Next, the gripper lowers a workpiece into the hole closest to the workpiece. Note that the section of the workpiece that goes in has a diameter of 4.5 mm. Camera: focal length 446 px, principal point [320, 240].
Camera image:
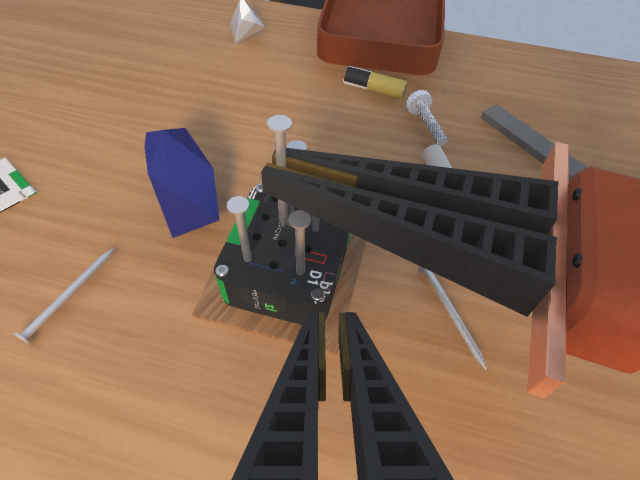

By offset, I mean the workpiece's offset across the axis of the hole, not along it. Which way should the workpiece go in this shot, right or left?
It should go left.
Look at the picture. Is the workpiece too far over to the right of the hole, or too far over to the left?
right
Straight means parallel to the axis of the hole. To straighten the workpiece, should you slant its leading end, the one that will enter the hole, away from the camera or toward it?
away
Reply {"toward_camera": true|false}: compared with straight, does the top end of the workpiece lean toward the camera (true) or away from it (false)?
{"toward_camera": false}
